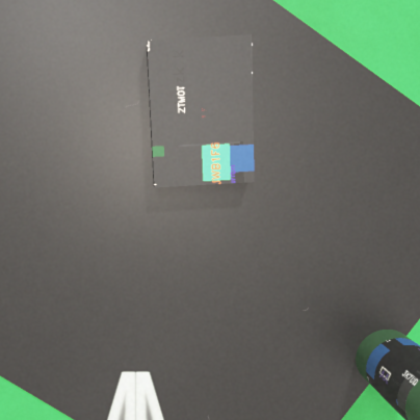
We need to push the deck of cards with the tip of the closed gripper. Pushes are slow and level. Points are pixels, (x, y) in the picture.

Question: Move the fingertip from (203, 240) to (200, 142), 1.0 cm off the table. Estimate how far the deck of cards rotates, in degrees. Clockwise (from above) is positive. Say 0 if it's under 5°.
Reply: 0
